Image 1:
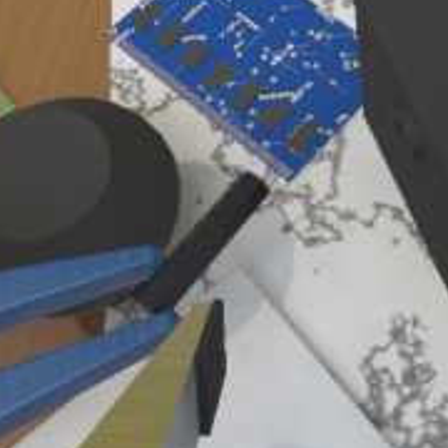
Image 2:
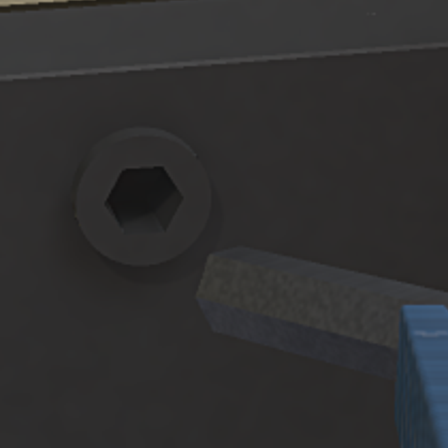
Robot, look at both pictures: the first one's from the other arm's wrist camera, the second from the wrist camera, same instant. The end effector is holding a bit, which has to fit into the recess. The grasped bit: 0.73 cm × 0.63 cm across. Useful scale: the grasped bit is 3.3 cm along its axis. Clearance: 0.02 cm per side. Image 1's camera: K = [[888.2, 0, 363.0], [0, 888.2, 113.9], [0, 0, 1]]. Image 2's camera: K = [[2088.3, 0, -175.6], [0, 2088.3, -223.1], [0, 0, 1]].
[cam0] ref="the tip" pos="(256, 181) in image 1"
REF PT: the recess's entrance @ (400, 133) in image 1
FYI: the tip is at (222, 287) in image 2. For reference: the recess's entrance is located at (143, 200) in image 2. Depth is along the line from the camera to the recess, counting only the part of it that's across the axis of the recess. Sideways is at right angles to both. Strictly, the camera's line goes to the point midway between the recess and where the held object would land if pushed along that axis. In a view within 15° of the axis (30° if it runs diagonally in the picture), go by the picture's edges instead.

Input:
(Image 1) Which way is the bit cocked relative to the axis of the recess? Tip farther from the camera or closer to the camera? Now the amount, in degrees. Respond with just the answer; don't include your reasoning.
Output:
Farther, 22°
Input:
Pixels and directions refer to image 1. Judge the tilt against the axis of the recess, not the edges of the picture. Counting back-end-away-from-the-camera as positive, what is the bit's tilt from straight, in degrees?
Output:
-22 degrees
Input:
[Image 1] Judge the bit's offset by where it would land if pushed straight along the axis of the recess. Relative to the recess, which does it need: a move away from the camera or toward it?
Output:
away
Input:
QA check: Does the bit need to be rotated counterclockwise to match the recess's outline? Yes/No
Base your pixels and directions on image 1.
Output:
Yes
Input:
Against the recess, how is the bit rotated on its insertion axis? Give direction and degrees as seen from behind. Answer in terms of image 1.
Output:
Clockwise 3°
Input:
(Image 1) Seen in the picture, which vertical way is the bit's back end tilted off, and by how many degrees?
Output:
Down, 26°
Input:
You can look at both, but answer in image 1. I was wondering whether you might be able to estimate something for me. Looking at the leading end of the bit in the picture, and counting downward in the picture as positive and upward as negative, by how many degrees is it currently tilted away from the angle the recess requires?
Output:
-26°
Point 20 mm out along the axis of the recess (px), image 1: (310, 169)
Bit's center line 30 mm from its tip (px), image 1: (155, 300)
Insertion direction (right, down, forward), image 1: [0.92, -0.36, 0.15]
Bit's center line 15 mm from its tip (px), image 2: (368, 323)
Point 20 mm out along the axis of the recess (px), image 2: (190, 284)
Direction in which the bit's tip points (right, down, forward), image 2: [-0.59, 0.01, 0.81]
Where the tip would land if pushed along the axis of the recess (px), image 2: (144, 157)
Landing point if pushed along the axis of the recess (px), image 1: (401, 124)
